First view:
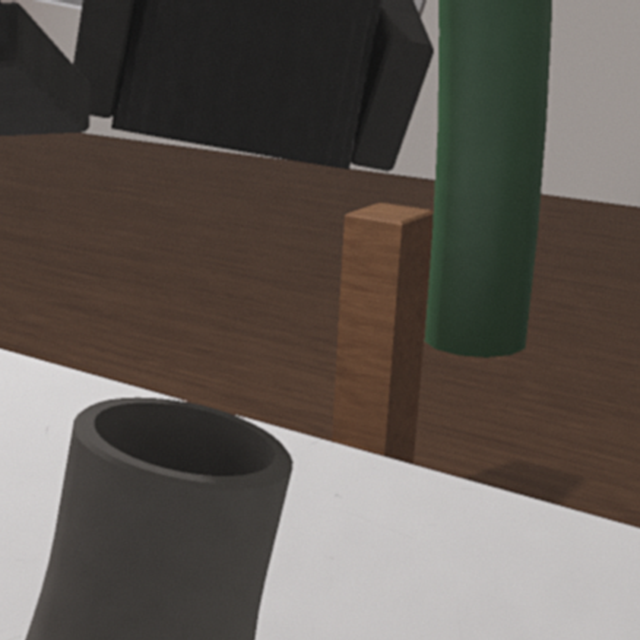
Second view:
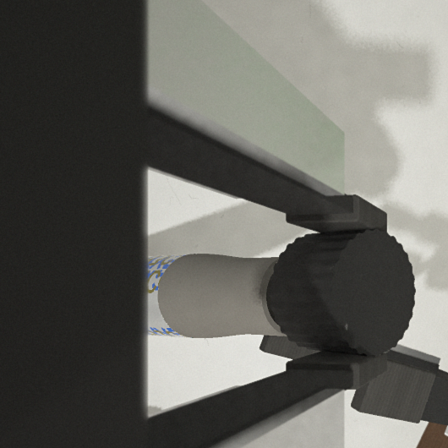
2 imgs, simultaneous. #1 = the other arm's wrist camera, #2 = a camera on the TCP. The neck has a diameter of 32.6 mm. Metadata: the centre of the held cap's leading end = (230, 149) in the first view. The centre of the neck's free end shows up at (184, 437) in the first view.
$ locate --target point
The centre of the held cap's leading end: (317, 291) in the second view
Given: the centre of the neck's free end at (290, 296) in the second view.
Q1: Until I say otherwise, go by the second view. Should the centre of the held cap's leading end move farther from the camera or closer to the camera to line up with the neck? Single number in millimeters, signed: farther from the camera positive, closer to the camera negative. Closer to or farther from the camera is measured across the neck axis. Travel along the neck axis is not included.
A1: 27.9

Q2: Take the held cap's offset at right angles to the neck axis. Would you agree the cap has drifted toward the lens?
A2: Yes

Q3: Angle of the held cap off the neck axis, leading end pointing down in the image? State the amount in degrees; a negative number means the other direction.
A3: -1

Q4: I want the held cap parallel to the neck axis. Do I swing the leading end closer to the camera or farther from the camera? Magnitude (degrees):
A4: 7° closer

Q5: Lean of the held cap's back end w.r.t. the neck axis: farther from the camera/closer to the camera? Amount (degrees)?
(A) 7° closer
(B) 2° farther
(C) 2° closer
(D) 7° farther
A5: A
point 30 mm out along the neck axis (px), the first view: (226, 236)
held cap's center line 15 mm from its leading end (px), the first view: (247, 49)
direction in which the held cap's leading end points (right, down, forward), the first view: [-0.16, 0.96, 0.24]
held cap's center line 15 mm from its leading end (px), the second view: (351, 292)
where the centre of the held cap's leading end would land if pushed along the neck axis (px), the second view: (235, 291)
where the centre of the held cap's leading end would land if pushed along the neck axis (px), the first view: (184, 376)

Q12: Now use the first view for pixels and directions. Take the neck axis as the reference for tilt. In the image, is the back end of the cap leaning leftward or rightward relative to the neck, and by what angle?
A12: Leftward, 2°

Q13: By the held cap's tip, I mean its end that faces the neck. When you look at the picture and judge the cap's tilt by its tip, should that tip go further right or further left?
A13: The tip should go further left.
